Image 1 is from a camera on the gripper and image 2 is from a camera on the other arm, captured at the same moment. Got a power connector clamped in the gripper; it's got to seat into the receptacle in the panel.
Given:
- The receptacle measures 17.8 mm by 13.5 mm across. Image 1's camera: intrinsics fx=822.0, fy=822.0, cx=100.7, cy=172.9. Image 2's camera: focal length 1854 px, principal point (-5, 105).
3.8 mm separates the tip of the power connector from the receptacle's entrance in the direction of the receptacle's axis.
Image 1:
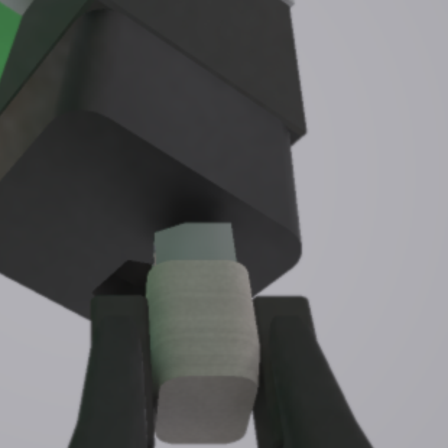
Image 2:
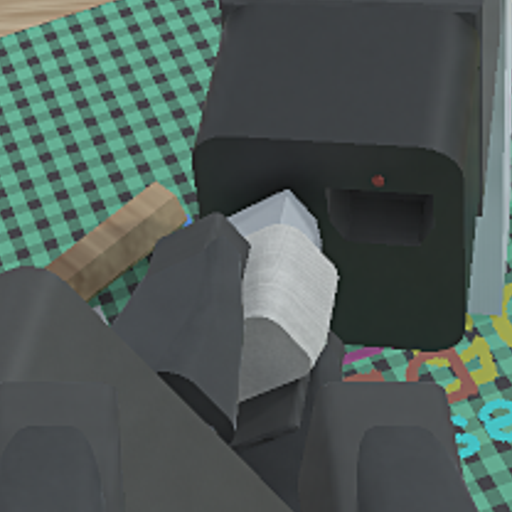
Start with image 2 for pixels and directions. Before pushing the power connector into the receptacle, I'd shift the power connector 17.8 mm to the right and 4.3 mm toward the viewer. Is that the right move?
Not yet. Swing the power connector's back end 7 deg away from the viewer, pivoting on its leading end. Roll it 34 deg clockwise, as seen from its back end. Then make that move, and slide it straight in.
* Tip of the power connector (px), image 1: (189, 253)
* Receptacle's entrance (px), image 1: (137, 291)
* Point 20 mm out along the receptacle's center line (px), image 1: (129, 376)
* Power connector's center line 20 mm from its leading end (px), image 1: (198, 349)
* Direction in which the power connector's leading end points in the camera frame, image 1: [0.00, -0.71, 0.70]
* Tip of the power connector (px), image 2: (271, 232)
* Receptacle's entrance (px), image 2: (380, 218)
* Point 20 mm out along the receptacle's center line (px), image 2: (367, 309)
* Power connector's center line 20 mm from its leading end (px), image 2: (252, 312)
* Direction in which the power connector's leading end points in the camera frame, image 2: [0.26, -0.61, 0.75]
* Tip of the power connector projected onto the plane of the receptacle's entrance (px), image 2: (274, 215)
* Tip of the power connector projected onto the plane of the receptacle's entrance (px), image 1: (189, 238)
